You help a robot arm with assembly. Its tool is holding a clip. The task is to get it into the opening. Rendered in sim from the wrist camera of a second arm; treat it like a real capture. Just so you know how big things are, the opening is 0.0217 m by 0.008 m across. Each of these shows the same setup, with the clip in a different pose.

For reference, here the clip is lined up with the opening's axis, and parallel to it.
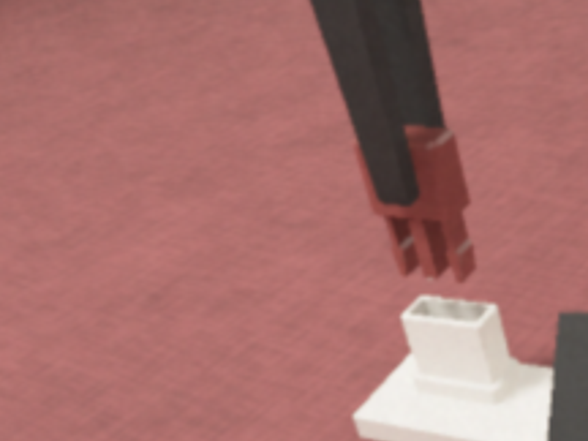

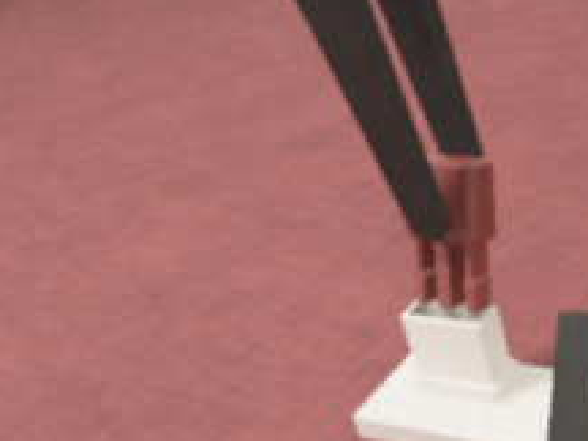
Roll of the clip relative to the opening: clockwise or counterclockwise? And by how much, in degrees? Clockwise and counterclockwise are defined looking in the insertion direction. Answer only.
8 degrees clockwise
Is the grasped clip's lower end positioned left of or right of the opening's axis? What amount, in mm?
1.8 mm right
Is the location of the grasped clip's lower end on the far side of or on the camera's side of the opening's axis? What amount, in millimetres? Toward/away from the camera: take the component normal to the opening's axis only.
1.6 mm to the camera's side
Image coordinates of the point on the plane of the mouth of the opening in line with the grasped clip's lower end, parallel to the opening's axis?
(456, 311)
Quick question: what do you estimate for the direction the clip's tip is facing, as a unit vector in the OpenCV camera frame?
[0.04, 0.96, 0.27]

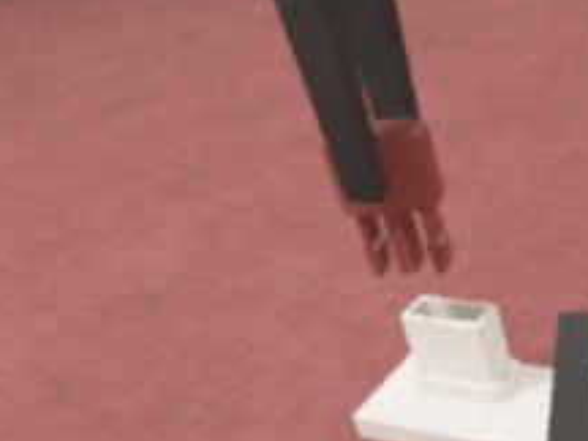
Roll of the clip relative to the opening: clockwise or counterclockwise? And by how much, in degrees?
13 degrees counterclockwise
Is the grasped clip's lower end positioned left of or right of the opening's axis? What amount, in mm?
5.6 mm left
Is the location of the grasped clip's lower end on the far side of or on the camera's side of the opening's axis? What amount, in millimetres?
2.8 mm to the camera's side
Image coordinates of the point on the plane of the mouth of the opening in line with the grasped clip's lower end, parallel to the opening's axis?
(429, 321)
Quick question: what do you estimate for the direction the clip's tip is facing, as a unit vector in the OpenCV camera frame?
[0.19, 0.82, 0.53]

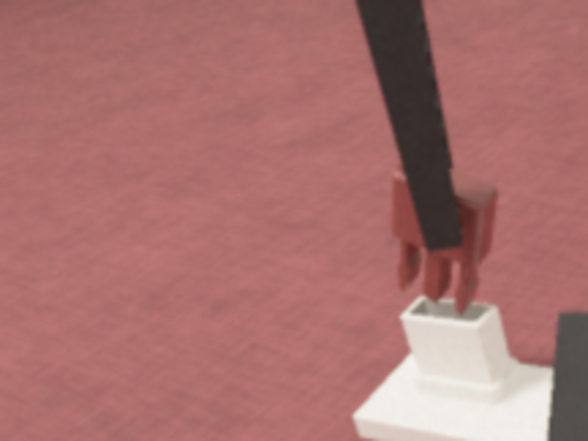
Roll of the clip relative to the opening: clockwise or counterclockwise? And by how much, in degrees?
1 degree counterclockwise
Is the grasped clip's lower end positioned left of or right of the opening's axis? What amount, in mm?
1.9 mm left
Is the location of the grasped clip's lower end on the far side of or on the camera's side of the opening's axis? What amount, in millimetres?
3.5 mm to the far side
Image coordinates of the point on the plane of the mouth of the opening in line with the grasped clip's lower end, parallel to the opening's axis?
(440, 305)
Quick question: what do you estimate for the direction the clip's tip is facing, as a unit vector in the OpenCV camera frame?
[-0.13, 0.71, 0.69]

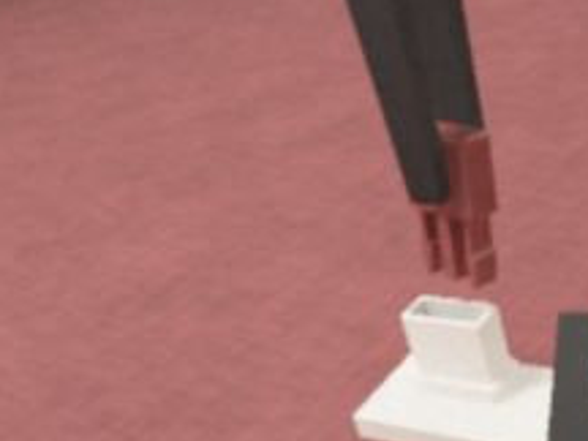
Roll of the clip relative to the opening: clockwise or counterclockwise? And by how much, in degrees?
16 degrees clockwise
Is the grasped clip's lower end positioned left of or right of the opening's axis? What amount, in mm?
5.5 mm right
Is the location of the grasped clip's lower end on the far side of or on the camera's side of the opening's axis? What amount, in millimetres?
3.9 mm to the camera's side
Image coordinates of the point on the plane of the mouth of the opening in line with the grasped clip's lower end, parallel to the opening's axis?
(471, 312)
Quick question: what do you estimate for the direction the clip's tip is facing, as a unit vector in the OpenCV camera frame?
[0.10, 0.91, 0.41]

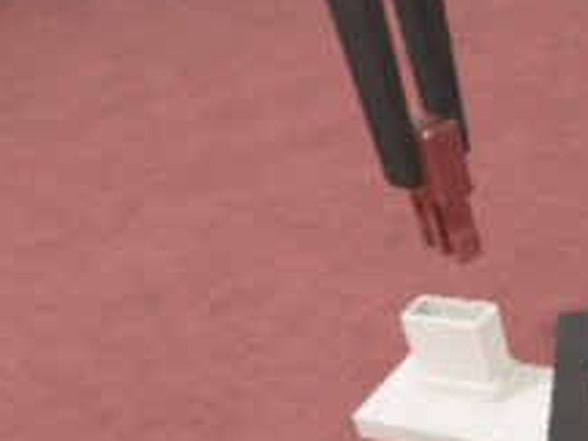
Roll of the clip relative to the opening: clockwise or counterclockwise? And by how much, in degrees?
25 degrees clockwise
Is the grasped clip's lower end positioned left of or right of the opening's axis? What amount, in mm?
5.2 mm right
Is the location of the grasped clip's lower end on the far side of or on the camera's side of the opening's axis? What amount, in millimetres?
14.5 mm to the far side
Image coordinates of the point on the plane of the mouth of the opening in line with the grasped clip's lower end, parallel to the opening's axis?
(460, 279)
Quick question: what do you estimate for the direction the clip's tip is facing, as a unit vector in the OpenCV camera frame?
[0.21, 0.84, 0.49]

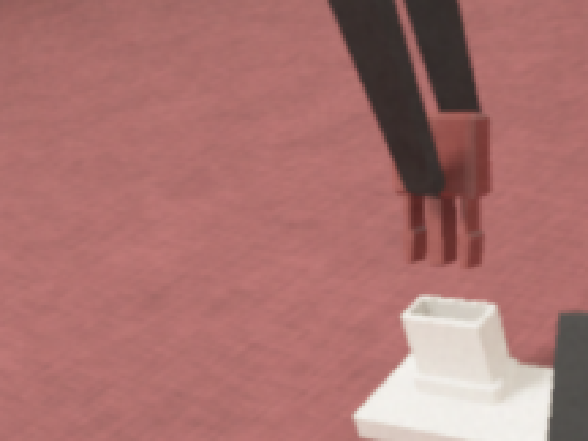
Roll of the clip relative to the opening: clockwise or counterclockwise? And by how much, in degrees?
1 degree counterclockwise
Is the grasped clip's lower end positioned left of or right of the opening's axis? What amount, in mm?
1.7 mm right
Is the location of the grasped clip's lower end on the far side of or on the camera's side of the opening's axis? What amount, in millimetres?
1.5 mm to the far side
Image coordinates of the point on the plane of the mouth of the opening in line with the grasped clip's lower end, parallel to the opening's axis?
(454, 306)
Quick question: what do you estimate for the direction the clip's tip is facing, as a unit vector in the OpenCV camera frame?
[0.00, 0.98, 0.21]

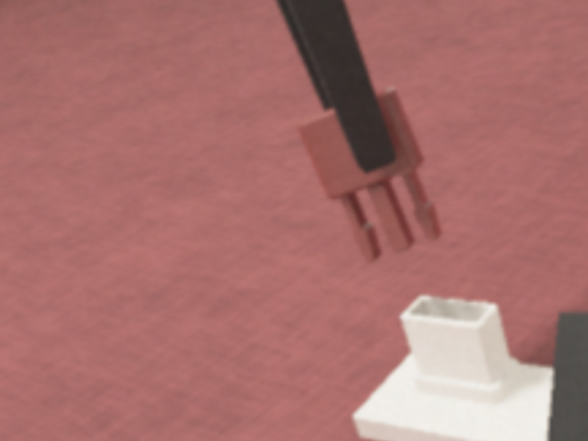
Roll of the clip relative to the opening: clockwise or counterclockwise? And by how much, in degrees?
25 degrees counterclockwise
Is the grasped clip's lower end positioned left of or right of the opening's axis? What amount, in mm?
6.4 mm left
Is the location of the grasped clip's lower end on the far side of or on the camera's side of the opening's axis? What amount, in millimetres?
1.7 mm to the far side
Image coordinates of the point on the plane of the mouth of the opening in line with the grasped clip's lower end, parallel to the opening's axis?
(423, 313)
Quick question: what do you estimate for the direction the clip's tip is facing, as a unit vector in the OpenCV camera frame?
[0.35, 0.90, 0.25]
